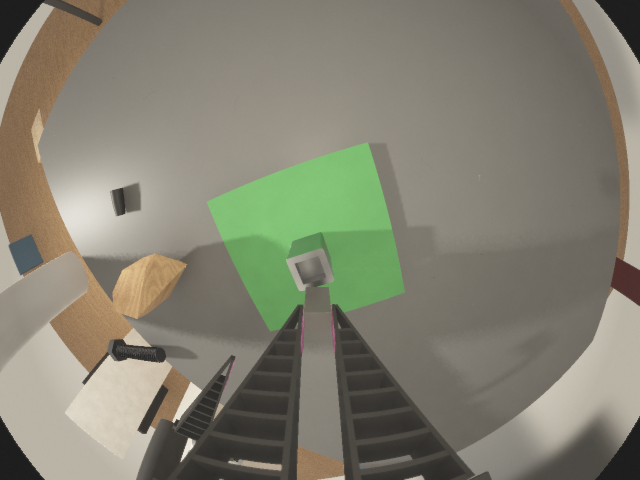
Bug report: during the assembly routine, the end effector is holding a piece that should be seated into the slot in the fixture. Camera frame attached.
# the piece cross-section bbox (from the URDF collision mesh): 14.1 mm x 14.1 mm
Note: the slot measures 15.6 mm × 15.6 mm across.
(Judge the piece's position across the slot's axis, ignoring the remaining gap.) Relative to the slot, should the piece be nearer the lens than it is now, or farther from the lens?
Nearer
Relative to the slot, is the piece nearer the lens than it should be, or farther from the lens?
Farther
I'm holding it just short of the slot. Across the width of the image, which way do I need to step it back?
To the left.
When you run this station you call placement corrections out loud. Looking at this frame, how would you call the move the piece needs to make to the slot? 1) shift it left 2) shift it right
1
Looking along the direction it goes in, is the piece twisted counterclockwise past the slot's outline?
No.
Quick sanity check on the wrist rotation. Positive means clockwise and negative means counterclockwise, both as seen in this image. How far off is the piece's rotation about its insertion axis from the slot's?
18°
